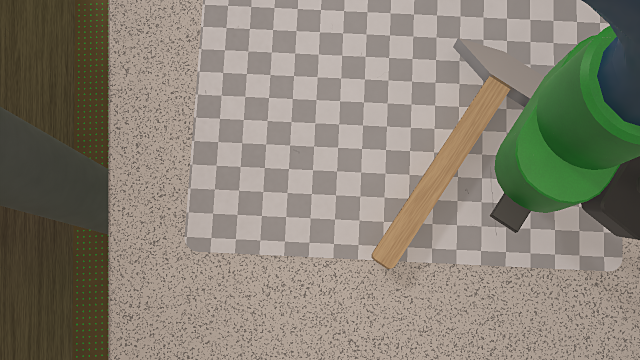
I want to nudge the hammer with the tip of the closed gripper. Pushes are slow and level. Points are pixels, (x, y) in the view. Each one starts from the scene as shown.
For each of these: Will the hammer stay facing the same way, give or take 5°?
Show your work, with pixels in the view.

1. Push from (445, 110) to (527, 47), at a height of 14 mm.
Center of mass: (500, 87)
Looking along the push, its line passes 12 mm left of the center of mass.
Pushing on the left turns it clockwise.
Answer: No

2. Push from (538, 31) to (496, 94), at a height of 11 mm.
Center of mass: (500, 87)
Looking along the push, its line passes 1 mm left of the center of mass.
That leaves almost no lever to turn it.
Answer: Yes

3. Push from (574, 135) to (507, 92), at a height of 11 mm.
Center of mass: (500, 87)
Looking along the push, its line passes 1 mm left of the center of mass.
That leaves almost no lever to turn it.
Answer: Yes
